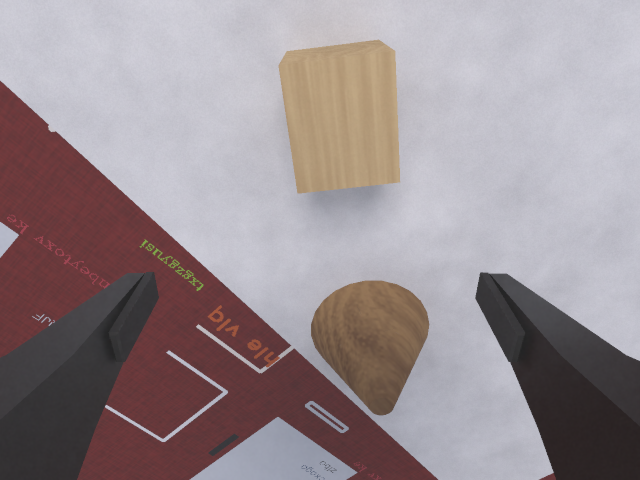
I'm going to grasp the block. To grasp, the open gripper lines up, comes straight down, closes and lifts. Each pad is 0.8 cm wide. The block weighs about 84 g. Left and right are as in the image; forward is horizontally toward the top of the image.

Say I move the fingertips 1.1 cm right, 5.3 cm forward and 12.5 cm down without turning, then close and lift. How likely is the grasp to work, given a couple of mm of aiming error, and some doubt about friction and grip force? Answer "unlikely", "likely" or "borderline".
unlikely

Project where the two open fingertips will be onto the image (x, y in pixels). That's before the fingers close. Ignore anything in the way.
[248, 31] and [434, 32]

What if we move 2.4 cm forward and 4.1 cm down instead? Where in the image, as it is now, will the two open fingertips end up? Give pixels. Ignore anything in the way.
[184, 147] and [449, 148]

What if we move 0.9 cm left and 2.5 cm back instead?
[140, 358] and [432, 358]

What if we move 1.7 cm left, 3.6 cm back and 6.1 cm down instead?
[177, 276] and [378, 277]

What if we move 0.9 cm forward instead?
[151, 254] and [482, 255]

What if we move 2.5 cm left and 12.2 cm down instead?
[183, 148] and [351, 149]
